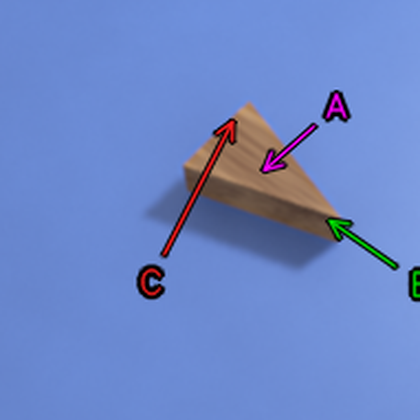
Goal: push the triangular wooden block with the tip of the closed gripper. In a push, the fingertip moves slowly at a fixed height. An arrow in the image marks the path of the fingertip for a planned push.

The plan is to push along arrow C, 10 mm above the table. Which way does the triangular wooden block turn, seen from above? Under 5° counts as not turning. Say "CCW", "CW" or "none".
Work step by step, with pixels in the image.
The push goes from [164, 254] to [232, 121].
In the image, it goes mostly up.
The center of mass is at [257, 173].
The push's line passes left of the center of mass.
Pushing up, left of the center of mass, turns it clockwise.
Answer: CW
